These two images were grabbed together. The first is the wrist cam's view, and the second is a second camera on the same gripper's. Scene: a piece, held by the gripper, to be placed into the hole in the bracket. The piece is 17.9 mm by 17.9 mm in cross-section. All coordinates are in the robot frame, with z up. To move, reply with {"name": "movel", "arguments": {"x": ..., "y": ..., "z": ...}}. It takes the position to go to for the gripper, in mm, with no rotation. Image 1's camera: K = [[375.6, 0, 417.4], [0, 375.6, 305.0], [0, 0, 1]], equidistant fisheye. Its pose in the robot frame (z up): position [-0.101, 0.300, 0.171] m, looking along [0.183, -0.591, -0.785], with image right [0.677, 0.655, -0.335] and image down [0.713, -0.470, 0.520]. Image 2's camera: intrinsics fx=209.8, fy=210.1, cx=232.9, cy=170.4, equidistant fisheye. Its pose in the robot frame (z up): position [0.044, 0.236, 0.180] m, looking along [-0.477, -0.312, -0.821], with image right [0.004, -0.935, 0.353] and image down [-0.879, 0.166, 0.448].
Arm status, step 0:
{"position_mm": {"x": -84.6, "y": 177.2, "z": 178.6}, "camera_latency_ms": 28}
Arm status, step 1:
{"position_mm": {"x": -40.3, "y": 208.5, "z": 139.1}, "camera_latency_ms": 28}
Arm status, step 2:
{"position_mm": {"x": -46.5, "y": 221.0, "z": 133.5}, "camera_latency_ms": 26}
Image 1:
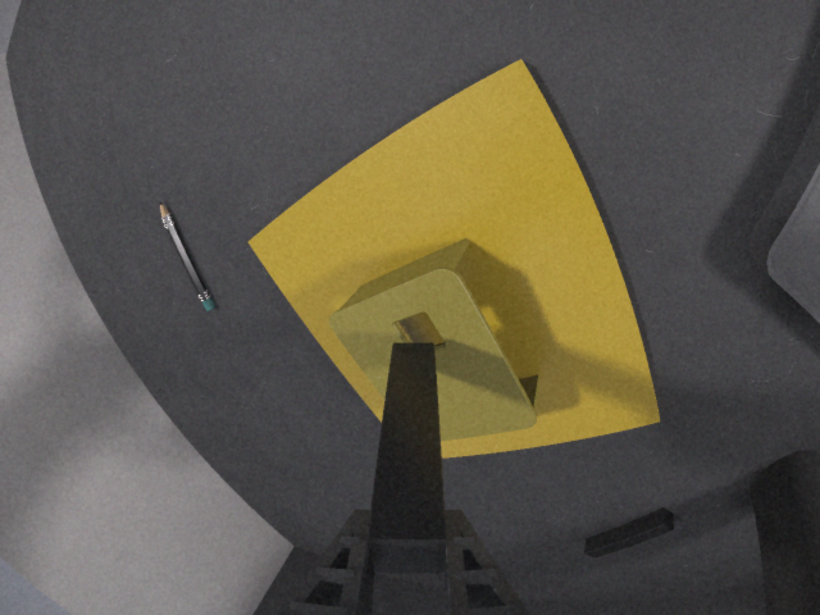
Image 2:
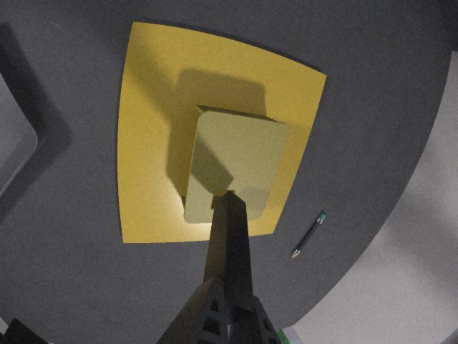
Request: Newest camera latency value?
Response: 26 ms

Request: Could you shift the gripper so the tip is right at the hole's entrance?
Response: {"name": "movel", "arguments": {"x": -51.2, "y": 222.4, "z": 120.5}}

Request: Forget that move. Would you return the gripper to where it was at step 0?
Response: {"name": "movel", "arguments": {"x": -84.6, "y": 177.2, "z": 178.6}}
